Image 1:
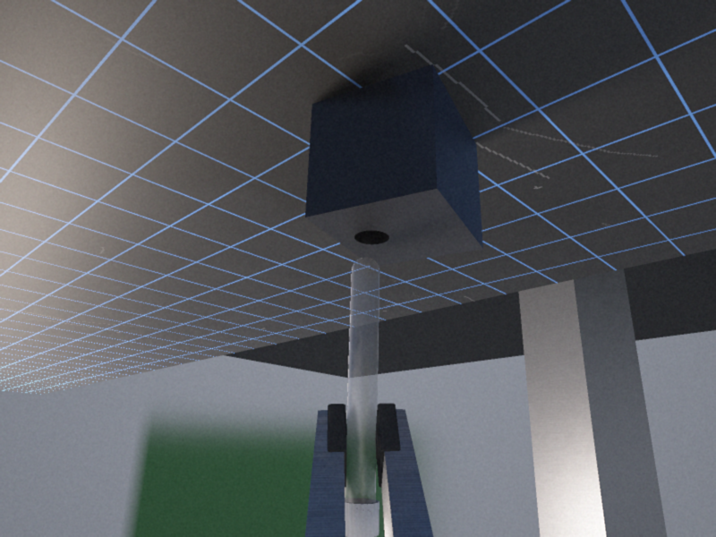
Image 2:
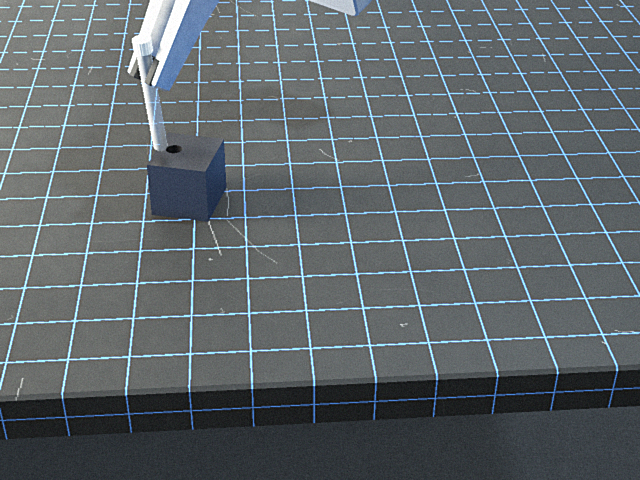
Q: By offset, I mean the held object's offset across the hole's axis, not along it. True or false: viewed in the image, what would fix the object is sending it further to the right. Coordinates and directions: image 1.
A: True
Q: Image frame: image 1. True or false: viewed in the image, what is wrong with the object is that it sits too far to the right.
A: False
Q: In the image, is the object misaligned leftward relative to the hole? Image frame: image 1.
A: Yes
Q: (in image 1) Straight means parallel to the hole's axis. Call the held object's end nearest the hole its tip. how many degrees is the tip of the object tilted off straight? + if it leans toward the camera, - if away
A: +5°
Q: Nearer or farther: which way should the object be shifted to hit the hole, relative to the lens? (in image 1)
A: Nearer
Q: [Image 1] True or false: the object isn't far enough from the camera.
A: False
